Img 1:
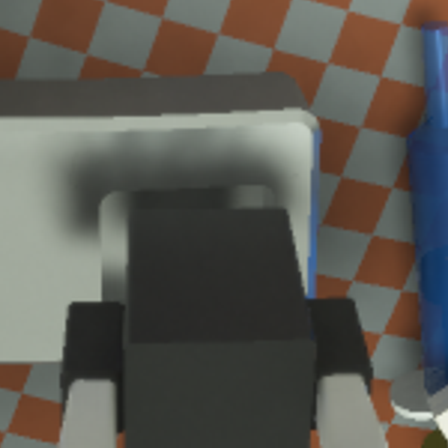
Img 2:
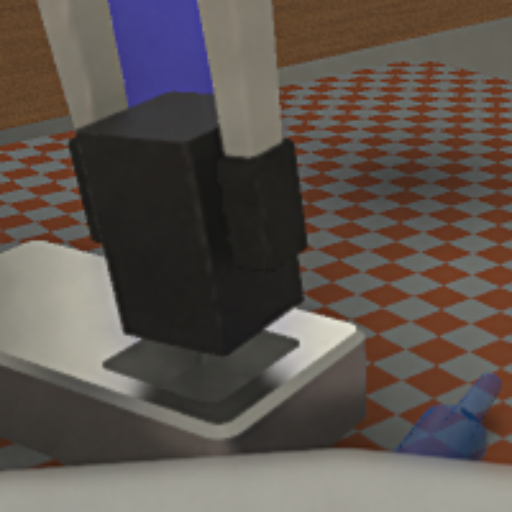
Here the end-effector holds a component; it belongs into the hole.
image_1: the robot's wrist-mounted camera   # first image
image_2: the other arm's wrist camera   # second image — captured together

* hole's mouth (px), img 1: [187, 262]
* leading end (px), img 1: [207, 274]
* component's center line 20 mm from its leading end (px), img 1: [213, 349]
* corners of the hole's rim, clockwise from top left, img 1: [99, 191], [275, 183], [271, 327], [102, 336]
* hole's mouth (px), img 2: [202, 353]
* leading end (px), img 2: [214, 316]
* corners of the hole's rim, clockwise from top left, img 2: [95, 366], [192, 309], [306, 341], [214, 405]
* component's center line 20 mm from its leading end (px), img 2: [194, 206]
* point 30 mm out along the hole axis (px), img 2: [186, 189]
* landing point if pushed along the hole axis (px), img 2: [218, 352]
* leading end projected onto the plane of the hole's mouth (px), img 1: [201, 252]

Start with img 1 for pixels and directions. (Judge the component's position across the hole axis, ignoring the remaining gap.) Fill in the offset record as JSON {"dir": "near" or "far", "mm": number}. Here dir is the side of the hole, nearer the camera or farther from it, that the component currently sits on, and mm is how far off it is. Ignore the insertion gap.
{"dir": "near", "mm": 1.2}

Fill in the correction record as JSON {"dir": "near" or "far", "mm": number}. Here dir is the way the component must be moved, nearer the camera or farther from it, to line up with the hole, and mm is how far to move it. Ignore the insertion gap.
{"dir": "far", "mm": 1.2}

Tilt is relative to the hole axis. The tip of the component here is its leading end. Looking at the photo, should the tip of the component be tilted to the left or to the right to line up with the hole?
To the left.

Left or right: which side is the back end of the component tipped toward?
Left

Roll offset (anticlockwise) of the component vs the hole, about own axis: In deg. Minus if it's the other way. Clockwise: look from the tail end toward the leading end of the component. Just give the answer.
0

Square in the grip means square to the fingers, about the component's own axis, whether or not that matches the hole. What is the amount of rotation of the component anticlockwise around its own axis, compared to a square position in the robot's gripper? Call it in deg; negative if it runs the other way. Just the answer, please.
0

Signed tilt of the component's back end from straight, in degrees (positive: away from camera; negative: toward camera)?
+2°

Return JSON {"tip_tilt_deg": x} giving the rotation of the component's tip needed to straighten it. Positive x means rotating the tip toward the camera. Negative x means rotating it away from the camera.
{"tip_tilt_deg": -2}

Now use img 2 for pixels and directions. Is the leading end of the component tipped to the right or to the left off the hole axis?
right
